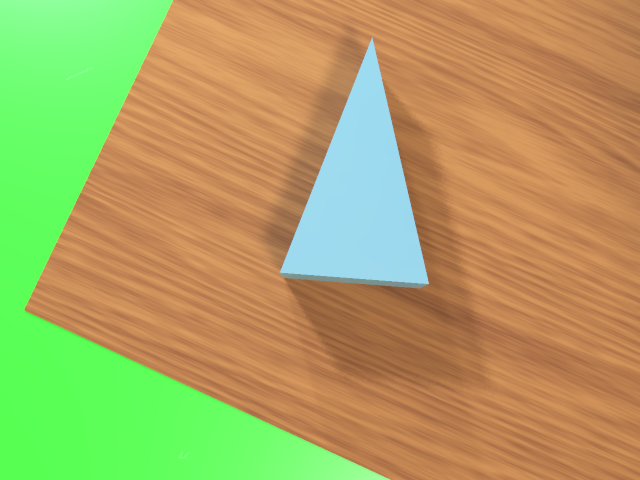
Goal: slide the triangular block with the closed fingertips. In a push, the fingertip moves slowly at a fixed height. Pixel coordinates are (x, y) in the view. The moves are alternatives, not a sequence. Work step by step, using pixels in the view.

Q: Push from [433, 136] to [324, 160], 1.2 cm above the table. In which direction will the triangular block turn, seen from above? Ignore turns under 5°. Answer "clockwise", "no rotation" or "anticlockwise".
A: Center of mass: [358, 203]
Looking along the push, its line passes 2.2 cm right of the center of mass.
Pushing on the right turns it counterclockwise.
Answer: anticlockwise

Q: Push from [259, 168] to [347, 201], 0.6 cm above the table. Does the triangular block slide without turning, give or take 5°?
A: Center of mass: [358, 203]
The line of the push goes through the center of mass.
That leaves almost no lever to turn it.
Answer: Yes.

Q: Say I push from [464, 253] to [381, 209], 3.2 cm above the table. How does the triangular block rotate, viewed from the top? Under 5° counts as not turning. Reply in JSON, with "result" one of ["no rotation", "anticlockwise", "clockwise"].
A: Center of mass: [358, 203]
The line of the push goes through the center of mass.
The fingertip meets that side 40° from head-on, so it slides along it, and the force ends up left of the center of mass.
That turns it clockwise.
Answer: {"result": "clockwise"}

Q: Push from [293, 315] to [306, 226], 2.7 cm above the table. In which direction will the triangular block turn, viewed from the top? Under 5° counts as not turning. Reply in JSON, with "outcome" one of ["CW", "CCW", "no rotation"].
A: Center of mass: [358, 203]
Looking along the push, its line passes 2.0 cm left of the center of mass.
Pushing on the left turns it clockwise.
Answer: {"outcome": "CW"}

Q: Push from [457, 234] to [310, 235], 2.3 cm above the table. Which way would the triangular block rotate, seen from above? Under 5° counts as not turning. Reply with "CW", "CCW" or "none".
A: Center of mass: [358, 203]
Looking along the push, its line passes 1.4 cm left of the center of mass.
Pushing on the left turns it clockwise.
Answer: CW
